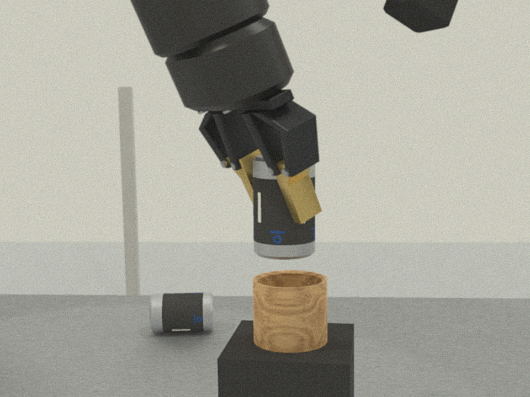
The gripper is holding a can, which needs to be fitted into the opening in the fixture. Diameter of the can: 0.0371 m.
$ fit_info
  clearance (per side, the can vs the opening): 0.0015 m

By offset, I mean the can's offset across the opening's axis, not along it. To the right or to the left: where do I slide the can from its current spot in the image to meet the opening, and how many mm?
To the right, 3.1 mm
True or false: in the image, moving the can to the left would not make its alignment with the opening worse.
False
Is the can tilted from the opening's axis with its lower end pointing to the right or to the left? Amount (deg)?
0°
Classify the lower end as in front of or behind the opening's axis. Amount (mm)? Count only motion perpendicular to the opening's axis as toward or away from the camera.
Can't tell exactly from this view: probably between 13.0 mm in front and 1.0 mm in front. I'd look again from closer, or from another side.
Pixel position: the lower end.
[284, 253]
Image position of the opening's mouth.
[289, 278]
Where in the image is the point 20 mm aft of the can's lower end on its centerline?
[284, 220]
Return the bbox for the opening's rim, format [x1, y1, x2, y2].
[257, 271, 322, 286]
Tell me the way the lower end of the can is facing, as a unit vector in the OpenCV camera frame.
[0.01, 0.99, 0.13]
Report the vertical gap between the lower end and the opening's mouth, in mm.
17.5
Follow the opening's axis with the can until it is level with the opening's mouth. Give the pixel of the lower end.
[284, 281]
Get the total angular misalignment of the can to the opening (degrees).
1
